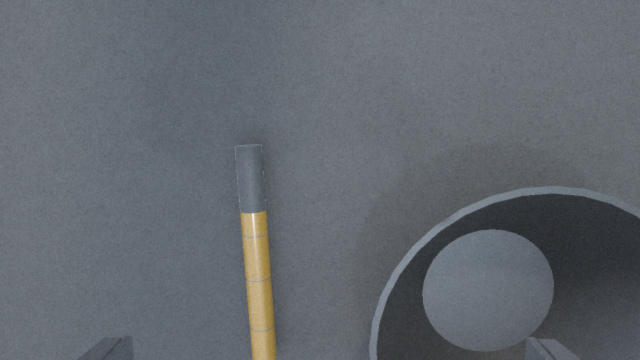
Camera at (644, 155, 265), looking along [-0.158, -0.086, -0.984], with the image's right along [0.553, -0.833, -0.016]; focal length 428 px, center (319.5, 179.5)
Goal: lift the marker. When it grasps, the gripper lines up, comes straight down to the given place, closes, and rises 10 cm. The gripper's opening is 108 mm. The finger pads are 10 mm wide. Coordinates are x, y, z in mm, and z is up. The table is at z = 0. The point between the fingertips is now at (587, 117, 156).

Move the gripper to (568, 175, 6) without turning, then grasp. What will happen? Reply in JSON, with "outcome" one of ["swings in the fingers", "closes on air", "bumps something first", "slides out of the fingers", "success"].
{"outcome": "success"}

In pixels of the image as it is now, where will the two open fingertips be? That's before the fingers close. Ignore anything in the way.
(146, 188) and (320, 188)

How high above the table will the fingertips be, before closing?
6 mm
